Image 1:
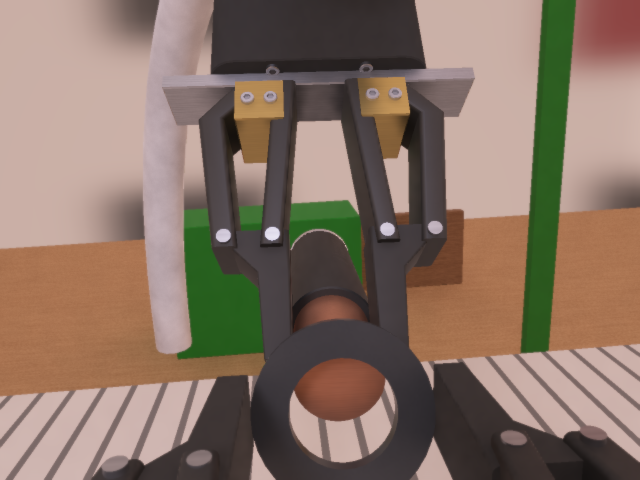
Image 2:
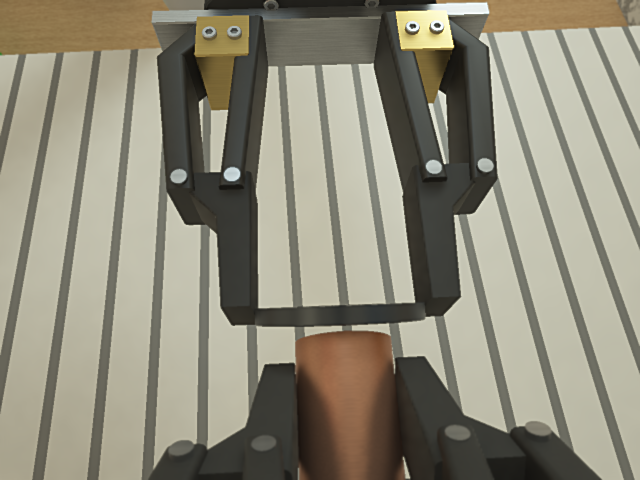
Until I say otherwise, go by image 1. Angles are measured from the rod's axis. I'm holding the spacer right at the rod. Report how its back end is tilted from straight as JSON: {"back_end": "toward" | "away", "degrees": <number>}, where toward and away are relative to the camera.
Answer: {"back_end": "toward", "degrees": 15}
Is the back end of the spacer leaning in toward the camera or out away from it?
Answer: toward
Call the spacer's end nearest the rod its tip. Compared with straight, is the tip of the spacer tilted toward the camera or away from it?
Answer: The tip is tilted 15° away from the camera.
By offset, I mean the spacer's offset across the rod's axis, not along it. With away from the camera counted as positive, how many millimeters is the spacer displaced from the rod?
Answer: 5 mm
